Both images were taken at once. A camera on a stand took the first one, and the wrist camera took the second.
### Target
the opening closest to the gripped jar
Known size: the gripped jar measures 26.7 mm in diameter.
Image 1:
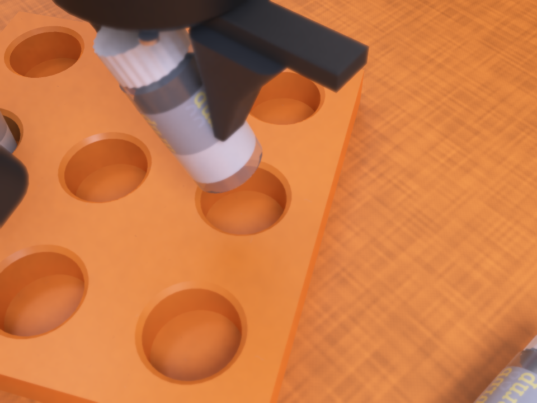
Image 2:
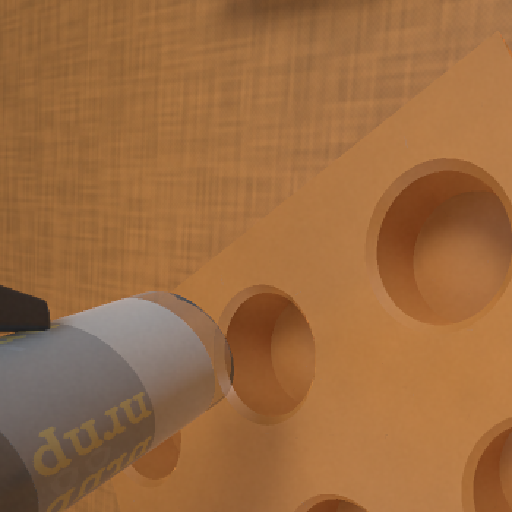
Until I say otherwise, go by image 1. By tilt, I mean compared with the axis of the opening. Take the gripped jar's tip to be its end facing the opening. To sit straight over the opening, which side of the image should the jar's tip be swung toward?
Left

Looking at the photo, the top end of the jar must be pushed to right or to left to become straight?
right

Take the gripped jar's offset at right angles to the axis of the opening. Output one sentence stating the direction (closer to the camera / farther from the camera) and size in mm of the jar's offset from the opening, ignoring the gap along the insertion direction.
The jar is 8 mm closer to the camera.

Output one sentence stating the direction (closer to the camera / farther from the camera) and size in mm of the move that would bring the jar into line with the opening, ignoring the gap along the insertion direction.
Move it 8 mm farther from the camera.

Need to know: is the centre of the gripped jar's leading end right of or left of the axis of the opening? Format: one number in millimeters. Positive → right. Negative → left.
-4

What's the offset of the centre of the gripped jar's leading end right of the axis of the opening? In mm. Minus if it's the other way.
-4

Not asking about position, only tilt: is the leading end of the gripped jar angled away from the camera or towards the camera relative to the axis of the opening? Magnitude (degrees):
5° towards

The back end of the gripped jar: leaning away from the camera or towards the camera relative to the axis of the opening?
away

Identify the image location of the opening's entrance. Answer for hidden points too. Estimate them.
(243, 195)

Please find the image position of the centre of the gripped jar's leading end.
(230, 166)

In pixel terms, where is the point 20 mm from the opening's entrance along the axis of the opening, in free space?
(240, 162)

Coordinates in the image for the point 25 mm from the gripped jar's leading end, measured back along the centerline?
(196, 118)

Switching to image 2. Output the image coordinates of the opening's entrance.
(261, 355)

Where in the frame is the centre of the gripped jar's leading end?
(182, 349)

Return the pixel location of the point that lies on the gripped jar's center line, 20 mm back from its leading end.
(96, 392)

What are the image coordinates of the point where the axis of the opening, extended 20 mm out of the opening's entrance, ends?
(191, 360)

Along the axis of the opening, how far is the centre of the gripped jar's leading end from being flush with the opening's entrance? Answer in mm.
27 mm

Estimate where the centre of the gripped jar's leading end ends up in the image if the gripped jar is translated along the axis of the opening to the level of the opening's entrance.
(282, 344)

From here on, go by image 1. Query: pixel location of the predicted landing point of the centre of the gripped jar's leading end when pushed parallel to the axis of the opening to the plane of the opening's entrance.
(235, 212)
